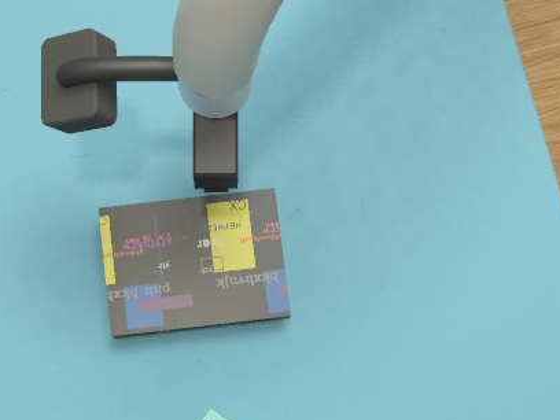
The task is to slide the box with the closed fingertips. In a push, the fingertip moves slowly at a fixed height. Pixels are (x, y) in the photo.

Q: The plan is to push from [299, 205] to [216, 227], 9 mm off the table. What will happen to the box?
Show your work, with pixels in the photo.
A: In the photo, it goes mostly left.
The center of mass is at [194, 263].
The push's line passes above the center of mass.
Pushing left, above the center of mass, turns it counterclockwise.
Answer: It slides, and turns counterclockwise by about 10° (seen from above).
